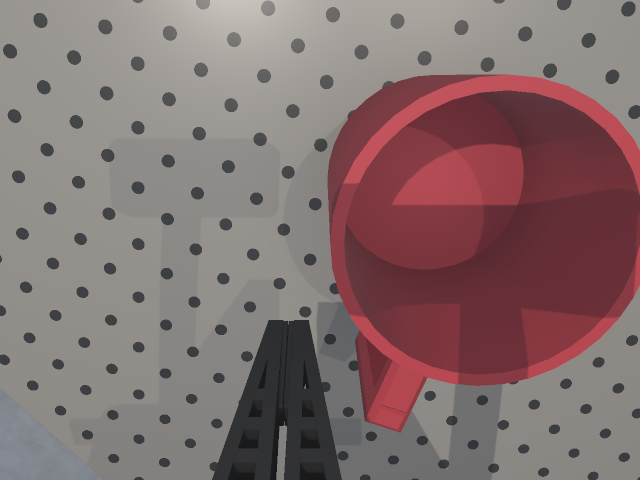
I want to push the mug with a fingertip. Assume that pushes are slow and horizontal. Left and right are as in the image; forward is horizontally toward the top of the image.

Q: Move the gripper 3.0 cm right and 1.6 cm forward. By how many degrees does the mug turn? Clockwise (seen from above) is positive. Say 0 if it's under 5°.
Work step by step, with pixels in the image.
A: The push goes from (289, 330) to (393, 279).
In the image, it goes mostly right.
The center of mass is at (440, 215). Projected to the push's height, it's at (466, 246).
The push's line passes through the center of mass.
Pushing right, through the center of mass, slides it with almost no turn.
Answer: 0

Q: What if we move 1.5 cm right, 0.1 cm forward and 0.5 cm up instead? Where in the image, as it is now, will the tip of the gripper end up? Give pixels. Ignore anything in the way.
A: (339, 334)

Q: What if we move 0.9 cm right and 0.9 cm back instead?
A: (320, 358)
